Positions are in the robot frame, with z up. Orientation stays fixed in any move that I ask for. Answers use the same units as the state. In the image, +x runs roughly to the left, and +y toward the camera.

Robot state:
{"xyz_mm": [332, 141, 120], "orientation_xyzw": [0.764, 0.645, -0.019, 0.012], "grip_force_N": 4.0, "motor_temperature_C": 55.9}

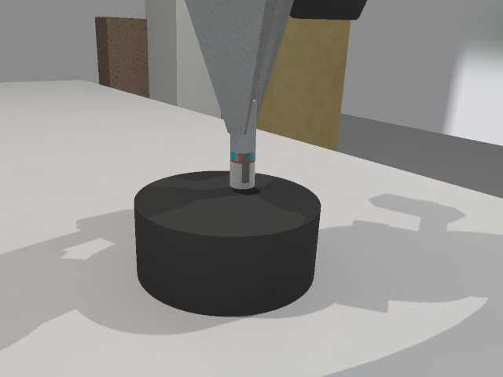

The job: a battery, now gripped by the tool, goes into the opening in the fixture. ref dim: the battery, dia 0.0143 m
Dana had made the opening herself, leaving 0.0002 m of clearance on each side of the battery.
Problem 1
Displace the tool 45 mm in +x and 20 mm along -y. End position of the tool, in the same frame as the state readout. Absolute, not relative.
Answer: [377, 121, 120]
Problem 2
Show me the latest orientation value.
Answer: [0.764, 0.645, -0.019, 0.012]
